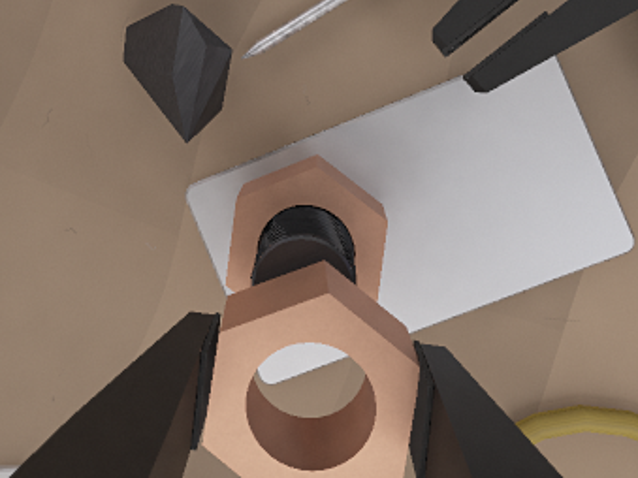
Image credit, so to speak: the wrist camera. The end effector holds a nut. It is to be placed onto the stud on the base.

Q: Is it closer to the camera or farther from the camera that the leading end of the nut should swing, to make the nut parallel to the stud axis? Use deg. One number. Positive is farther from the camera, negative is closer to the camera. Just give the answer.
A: +1

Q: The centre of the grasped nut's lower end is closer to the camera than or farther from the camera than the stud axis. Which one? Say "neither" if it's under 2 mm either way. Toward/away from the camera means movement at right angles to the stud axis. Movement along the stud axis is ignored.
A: Farther

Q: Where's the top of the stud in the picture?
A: (303, 288)

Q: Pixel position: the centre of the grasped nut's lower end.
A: (308, 360)

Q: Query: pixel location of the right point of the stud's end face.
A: (352, 292)

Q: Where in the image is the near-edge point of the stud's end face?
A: (306, 239)

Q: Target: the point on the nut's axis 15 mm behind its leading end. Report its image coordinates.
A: (310, 393)

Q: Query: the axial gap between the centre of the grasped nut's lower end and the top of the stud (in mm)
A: 5

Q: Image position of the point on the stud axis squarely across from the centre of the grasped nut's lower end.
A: (302, 296)

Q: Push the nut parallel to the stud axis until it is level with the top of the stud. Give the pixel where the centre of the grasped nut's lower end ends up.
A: (308, 351)

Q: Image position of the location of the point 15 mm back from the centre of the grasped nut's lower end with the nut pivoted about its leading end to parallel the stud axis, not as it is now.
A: (307, 391)
